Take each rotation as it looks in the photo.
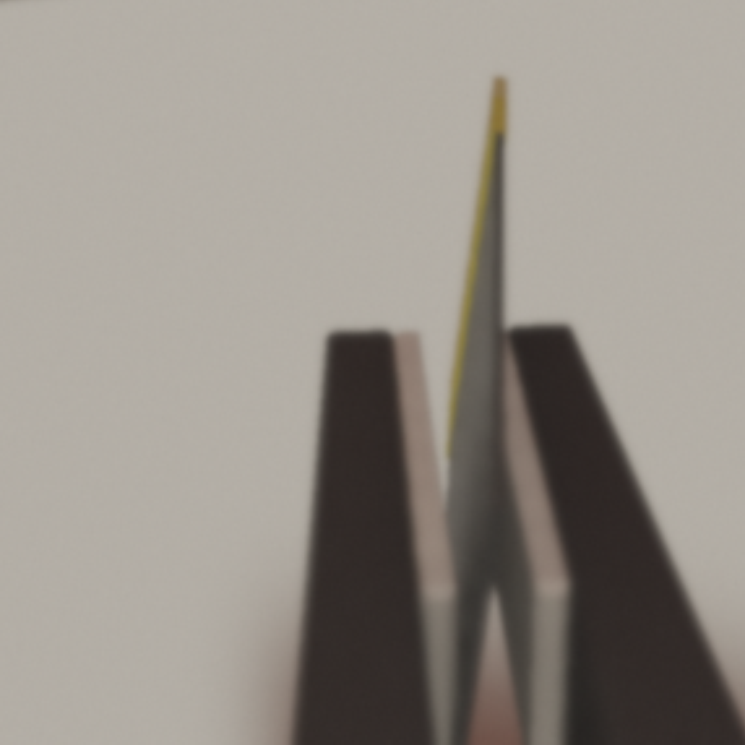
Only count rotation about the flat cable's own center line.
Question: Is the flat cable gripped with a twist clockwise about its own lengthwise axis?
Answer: Yes
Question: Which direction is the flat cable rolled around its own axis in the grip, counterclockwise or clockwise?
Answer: Clockwise
